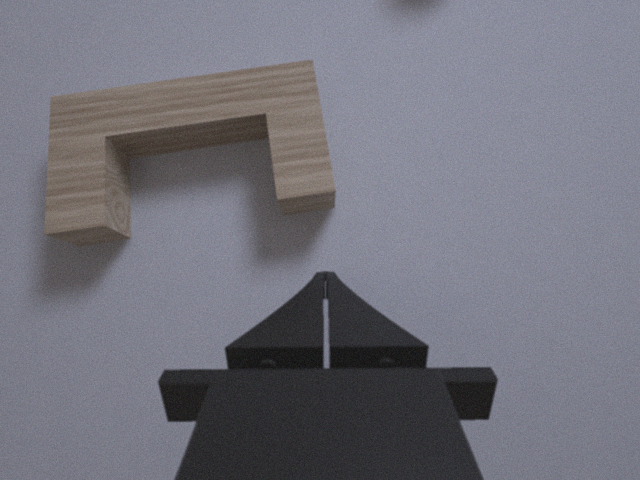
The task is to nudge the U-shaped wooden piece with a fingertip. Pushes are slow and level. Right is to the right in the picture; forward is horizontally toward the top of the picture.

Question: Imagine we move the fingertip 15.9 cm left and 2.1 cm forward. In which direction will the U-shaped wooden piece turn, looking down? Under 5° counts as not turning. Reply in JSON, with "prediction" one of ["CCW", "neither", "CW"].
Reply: {"prediction": "neither"}

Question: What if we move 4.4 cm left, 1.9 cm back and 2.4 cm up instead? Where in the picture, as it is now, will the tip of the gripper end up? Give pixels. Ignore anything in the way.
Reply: (223, 310)

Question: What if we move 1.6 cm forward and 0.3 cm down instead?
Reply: (325, 246)

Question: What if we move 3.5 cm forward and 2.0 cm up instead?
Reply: (325, 196)
